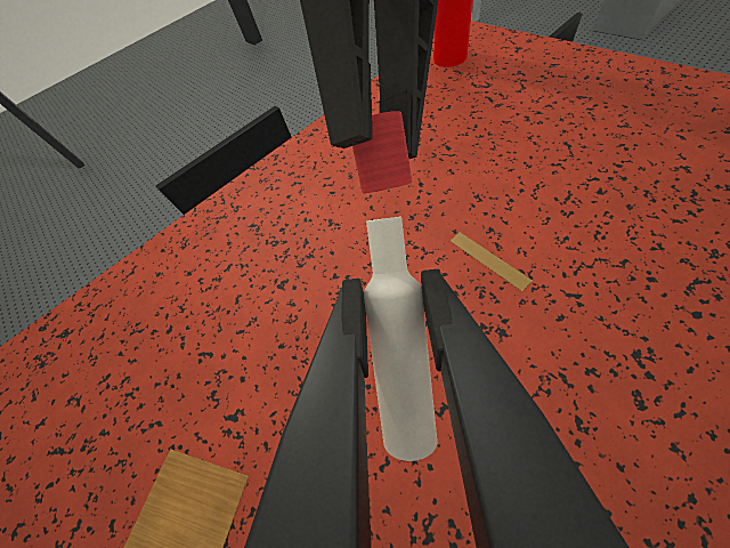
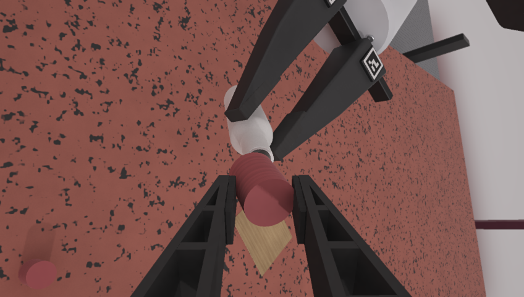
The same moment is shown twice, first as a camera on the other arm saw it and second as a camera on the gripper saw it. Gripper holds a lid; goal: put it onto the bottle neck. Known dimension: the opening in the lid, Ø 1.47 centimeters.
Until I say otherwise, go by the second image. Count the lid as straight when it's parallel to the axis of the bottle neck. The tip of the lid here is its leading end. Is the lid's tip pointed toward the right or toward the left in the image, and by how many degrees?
Toward the left, 9°
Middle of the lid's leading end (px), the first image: (387, 187)
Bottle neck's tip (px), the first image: (383, 218)
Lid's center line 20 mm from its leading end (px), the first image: (376, 131)
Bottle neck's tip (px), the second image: (259, 160)
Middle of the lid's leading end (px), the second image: (251, 173)
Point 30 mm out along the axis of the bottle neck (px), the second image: (270, 196)
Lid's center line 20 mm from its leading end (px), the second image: (266, 197)
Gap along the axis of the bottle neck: 11.3 mm
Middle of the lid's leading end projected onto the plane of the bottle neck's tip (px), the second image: (248, 161)
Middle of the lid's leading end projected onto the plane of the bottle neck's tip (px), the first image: (390, 217)
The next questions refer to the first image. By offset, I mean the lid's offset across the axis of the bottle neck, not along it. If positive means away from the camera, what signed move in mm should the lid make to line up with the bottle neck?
-4.0 mm
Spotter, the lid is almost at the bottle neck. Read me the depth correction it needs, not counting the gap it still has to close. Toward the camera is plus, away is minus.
+4.0 mm
